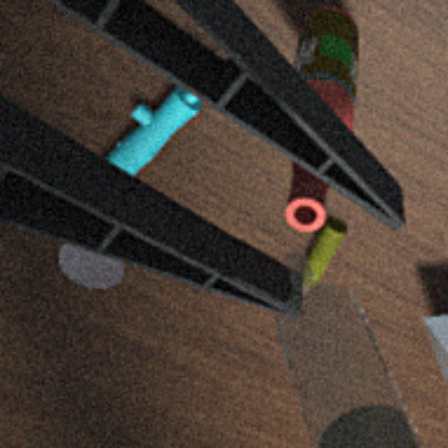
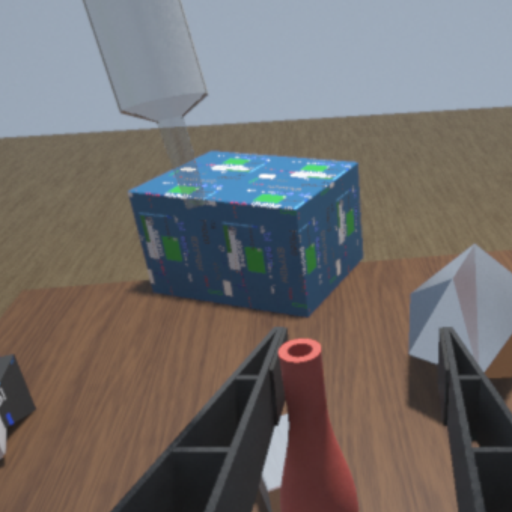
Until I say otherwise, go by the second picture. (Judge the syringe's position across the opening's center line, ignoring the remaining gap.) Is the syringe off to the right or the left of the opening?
It's off to the left.
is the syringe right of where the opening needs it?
no
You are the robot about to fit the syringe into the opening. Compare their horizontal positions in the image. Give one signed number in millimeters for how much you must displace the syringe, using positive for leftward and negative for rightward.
-17.1 mm
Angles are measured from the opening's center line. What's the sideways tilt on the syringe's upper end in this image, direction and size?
Left, 7°
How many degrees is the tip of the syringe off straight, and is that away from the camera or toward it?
17°, toward the camera
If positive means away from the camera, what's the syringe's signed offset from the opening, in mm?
-6.5 mm
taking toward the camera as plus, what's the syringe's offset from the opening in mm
+6.5 mm
